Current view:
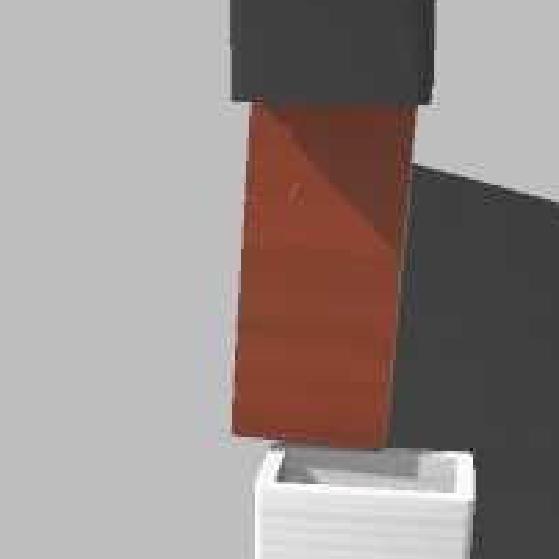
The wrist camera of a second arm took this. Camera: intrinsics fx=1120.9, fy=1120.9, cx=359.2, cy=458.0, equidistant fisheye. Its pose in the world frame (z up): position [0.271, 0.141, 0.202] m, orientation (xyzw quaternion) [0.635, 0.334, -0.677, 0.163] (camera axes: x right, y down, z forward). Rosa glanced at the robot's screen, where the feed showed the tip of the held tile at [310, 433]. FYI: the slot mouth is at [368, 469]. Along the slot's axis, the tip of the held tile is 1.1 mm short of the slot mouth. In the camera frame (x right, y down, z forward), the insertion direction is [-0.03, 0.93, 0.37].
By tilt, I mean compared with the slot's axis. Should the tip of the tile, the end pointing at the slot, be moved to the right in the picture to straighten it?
Yes

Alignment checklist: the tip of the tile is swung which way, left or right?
left

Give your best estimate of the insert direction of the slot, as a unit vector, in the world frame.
[0.32, -0.92, -0.21]

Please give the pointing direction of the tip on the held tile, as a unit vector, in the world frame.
[0.35, -0.92, -0.16]

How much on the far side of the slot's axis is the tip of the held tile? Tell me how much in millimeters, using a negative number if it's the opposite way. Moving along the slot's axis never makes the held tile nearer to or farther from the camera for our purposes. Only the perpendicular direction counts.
+6.6

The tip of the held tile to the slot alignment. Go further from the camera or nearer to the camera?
nearer

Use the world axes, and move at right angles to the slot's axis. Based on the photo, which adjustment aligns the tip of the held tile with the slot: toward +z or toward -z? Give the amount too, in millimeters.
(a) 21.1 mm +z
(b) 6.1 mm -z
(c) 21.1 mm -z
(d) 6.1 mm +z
b

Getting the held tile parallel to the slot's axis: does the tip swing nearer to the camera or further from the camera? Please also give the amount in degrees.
1° further
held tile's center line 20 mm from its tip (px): [325, 238]
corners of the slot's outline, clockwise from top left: [286, 448], [456, 458], [456, 493], [274, 481]
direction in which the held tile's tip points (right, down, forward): [-0.08, 0.93, 0.35]
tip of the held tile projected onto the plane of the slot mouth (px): [310, 443]
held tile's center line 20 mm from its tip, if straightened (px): [315, 238]
